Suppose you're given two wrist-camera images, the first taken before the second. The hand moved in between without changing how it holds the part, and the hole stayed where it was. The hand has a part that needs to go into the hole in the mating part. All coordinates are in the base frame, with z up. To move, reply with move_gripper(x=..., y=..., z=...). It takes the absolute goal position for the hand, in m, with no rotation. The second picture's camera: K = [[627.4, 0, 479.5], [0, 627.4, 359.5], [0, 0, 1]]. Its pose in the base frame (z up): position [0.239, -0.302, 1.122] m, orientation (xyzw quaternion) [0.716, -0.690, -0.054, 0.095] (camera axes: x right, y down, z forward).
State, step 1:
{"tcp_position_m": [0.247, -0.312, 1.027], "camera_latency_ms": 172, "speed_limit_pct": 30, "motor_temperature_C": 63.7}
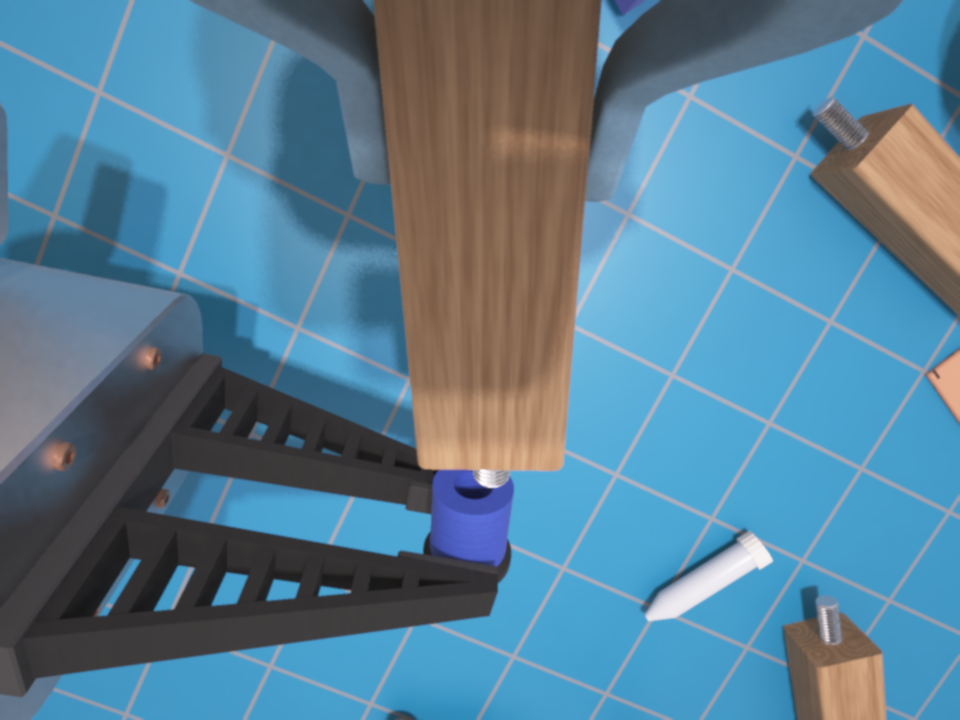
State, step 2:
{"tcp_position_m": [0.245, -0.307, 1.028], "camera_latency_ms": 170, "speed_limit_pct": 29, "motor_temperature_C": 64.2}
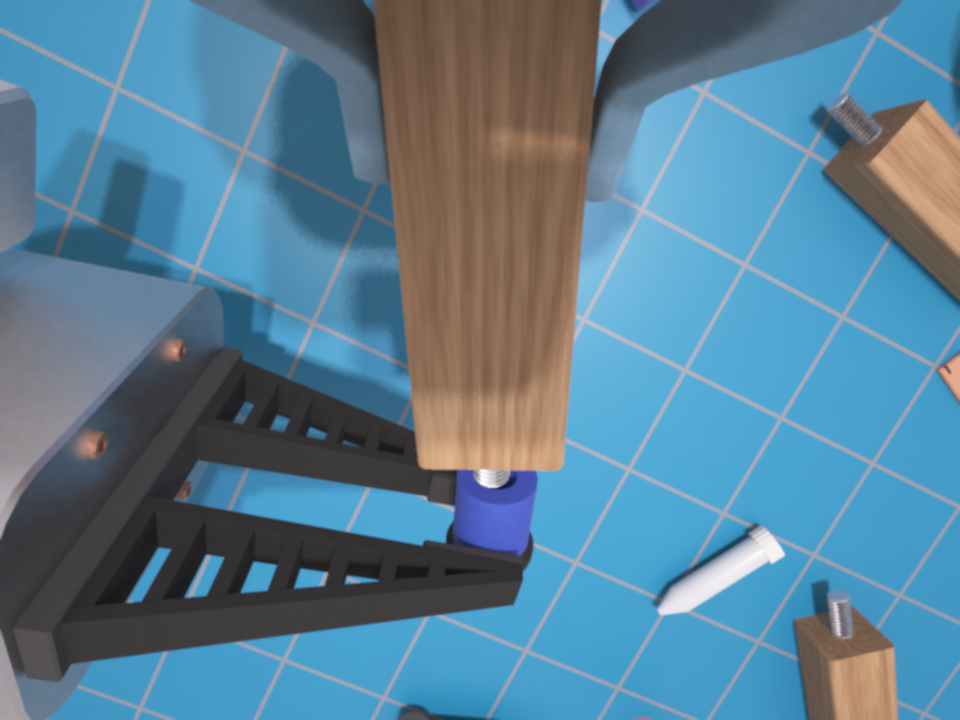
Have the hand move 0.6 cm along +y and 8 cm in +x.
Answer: move_gripper(x=0.325, y=-0.301, z=1.028)

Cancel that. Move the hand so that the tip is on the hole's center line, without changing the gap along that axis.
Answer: move_gripper(x=0.246, y=-0.309, z=1.025)
